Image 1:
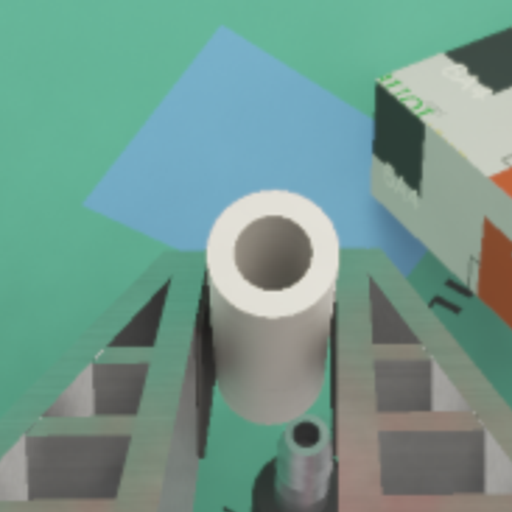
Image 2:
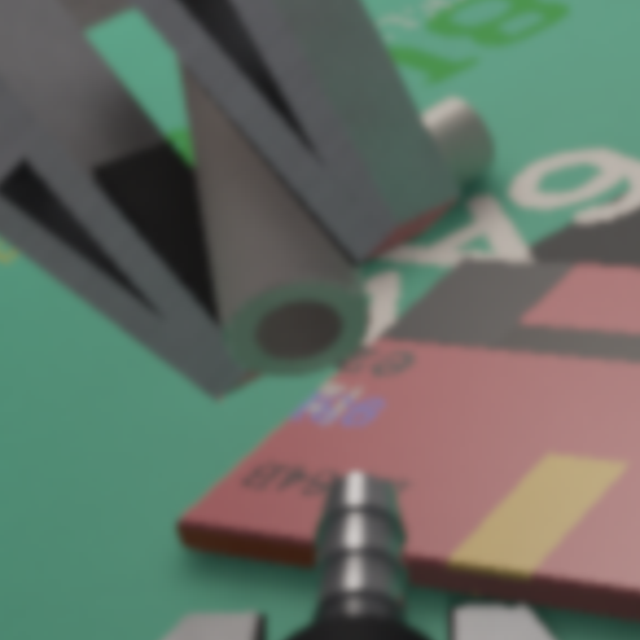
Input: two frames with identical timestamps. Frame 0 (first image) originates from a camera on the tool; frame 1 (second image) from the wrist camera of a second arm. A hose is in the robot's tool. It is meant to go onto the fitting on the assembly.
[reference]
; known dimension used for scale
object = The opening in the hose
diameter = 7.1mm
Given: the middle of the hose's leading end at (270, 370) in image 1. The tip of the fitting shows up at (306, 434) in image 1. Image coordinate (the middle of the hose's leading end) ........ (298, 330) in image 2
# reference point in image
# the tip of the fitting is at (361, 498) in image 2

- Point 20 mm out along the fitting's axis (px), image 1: (314, 349)
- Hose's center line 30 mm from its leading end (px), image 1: (272, 277)
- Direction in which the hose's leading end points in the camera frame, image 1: [-0.04, 0.51, 0.86]
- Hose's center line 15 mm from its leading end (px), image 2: (271, 194)
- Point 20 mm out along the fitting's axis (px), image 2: (364, 314)
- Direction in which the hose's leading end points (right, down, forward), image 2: [0.18, 0.69, -0.70]
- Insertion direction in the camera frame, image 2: [0.00, 0.60, -0.80]
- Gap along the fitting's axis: 20.2 mm
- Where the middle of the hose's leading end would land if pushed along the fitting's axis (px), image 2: (290, 517)
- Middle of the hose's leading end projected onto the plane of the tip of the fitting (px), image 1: (265, 455)
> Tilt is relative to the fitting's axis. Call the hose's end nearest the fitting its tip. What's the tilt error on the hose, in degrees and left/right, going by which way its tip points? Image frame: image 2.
10° right
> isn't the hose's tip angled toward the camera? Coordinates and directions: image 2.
no
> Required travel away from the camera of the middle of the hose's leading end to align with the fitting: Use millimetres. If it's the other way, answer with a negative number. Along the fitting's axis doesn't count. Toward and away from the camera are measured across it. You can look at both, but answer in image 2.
-2.1
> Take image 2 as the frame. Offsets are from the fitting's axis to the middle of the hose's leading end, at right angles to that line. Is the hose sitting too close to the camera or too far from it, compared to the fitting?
Too far
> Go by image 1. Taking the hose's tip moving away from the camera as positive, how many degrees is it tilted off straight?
12°
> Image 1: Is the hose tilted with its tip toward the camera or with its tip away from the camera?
It's tilted 12° with its tip away from the camera.
